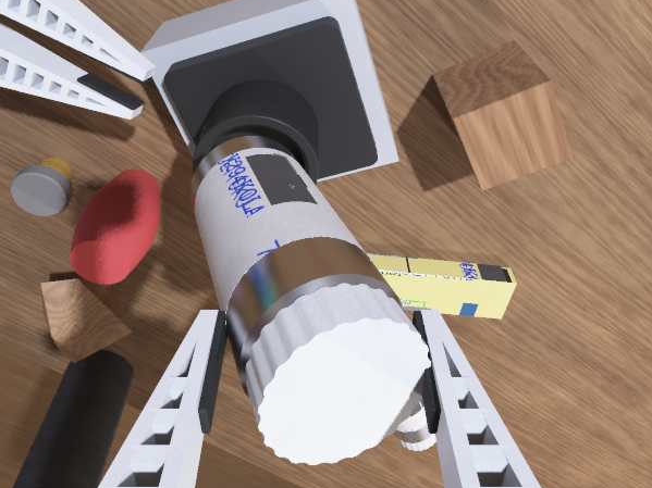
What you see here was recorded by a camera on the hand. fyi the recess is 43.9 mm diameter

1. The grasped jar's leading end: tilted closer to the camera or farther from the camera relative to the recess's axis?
farther
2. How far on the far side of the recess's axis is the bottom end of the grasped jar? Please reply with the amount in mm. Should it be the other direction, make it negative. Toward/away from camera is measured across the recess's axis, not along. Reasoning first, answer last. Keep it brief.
Leading end at (246, 185), recess at (255, 171)
Gap along the axis ≈ 30.5 mm
Pushed straight in, it lands at (254, 144)
Its miss has a component of 26.5 px closer to the camera
Scale that way ≈ 1.91 px/mm
Offset = 26.5 / 1.91 = 13.9 mm
=> -13.9
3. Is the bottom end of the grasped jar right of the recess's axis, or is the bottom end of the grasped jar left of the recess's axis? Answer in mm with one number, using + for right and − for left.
-2.6
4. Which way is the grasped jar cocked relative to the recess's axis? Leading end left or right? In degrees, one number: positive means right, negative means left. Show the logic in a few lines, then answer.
Leading end at (246, 185)
50 mm back along its center line: (282, 258)
If it were straight, that would be at (227, 281)
The difference has a component of 49.5 px right
At about 3.31 px/mm, that's 49.5 / 3.31 = 15.0 mm
Its rear end leans asin(15.0 / 50) = 17° that way, so its leading end points left
=> -17
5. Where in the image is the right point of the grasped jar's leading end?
(293, 187)
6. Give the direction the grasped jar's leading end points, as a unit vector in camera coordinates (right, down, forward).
[-0.33, -0.36, 0.87]
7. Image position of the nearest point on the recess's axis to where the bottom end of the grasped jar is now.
(247, 214)
